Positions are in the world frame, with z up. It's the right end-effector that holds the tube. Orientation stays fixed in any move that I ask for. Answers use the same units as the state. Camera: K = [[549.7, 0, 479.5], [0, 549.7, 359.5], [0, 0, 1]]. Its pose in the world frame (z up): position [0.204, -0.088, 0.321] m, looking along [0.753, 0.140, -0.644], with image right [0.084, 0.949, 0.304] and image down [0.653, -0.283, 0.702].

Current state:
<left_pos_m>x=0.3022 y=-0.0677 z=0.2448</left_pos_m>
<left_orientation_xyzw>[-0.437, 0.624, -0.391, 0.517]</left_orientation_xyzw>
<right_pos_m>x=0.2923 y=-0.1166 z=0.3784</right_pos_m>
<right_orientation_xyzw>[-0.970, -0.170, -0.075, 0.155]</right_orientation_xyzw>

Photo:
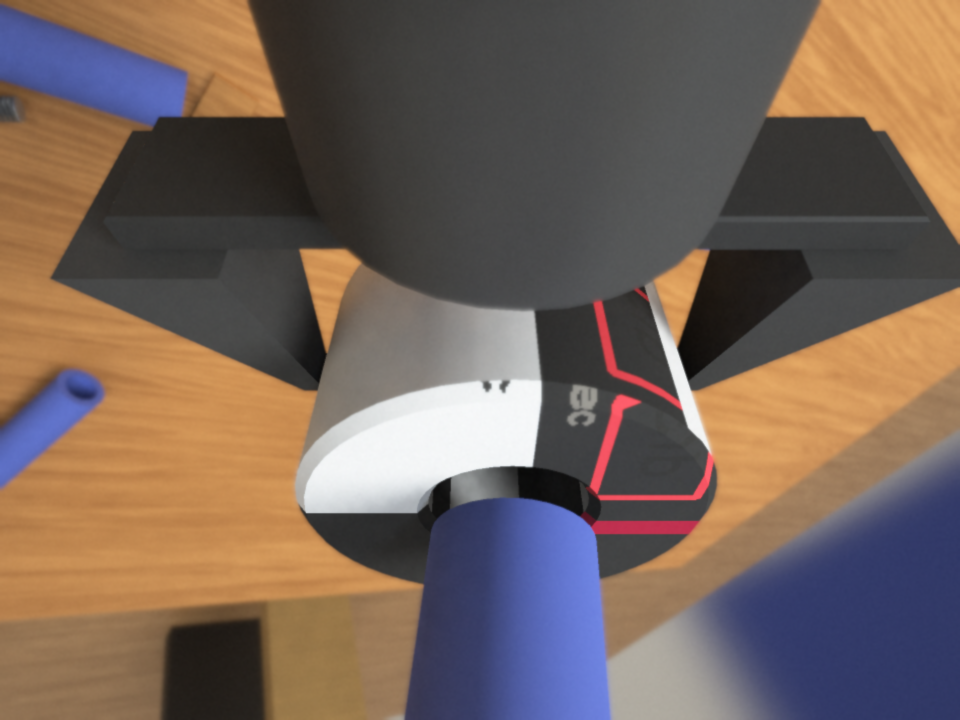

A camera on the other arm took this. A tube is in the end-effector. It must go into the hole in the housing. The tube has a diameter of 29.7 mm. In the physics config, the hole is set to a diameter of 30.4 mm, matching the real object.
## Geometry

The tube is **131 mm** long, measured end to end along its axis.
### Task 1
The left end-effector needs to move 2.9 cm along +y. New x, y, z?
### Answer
x=0.3022 y=-0.0387 z=0.2448
